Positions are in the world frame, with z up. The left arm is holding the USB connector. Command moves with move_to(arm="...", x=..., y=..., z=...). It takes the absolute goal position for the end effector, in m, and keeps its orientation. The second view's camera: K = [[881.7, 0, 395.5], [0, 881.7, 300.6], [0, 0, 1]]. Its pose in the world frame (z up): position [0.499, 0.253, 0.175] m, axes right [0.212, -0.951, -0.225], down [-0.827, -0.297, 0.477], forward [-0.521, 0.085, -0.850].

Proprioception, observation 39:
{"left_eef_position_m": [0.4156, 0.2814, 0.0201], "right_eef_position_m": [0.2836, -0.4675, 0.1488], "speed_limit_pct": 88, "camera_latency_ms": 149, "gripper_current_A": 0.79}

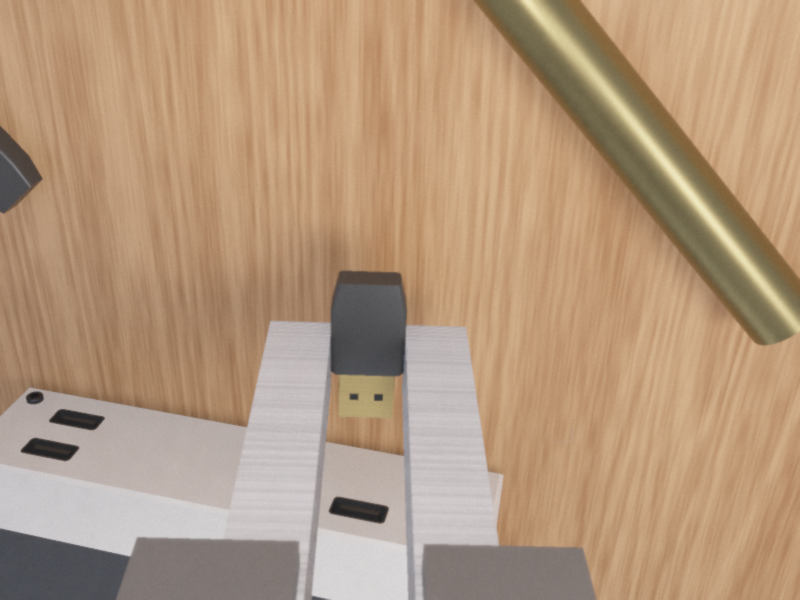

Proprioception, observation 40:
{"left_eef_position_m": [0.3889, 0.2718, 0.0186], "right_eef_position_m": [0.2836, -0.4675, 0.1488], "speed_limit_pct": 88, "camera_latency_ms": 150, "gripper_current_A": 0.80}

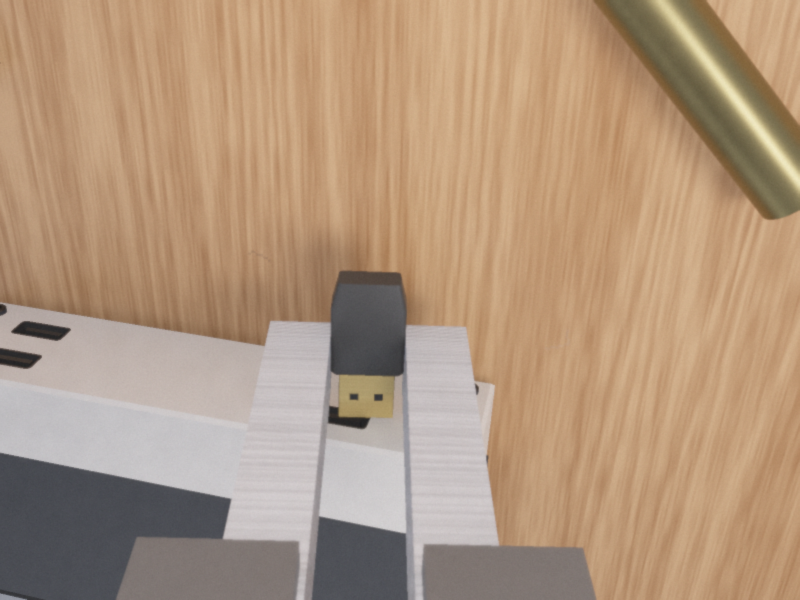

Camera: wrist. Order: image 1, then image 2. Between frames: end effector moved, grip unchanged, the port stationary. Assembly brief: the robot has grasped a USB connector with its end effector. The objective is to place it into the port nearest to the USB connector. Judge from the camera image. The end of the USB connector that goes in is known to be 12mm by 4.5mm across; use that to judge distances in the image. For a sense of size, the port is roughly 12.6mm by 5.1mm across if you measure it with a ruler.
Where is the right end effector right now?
[0.2836, -0.4675, 0.1488]

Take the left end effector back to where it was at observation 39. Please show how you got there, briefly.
Now at [0.3889, 0.2718, 0.0186]
Move by [0.0267, 0.0096, 0.0015]
x: 0.3889 + 0.0267 = 0.4156
y: 0.2718 + 0.0096 = 0.2814
z: 0.0186 + 0.0015 = 0.0201
Answer: move_to(arm="left", x=0.4156, y=0.2814, z=0.0201)

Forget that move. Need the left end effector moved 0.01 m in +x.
move_to(arm="left", x=0.3989, y=0.2718, z=0.0186)

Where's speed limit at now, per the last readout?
88%
